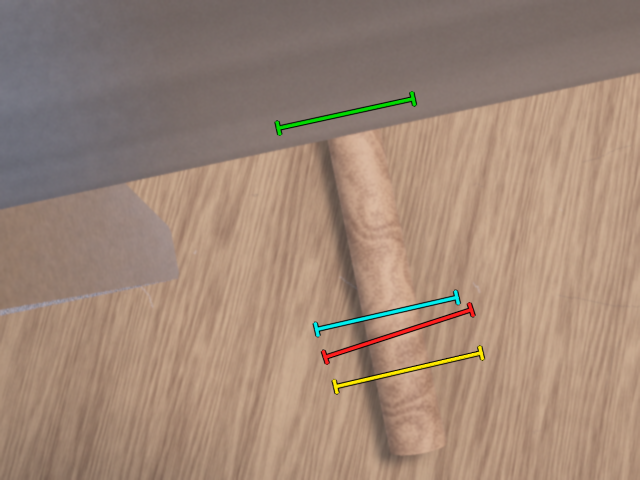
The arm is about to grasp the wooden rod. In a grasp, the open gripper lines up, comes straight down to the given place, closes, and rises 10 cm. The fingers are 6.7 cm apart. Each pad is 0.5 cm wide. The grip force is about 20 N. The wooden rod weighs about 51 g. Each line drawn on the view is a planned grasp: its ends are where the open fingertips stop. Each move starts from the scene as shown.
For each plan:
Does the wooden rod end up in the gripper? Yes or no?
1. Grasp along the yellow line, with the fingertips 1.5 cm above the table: Yes
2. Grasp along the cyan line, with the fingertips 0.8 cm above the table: Yes
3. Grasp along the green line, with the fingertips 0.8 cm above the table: Yes
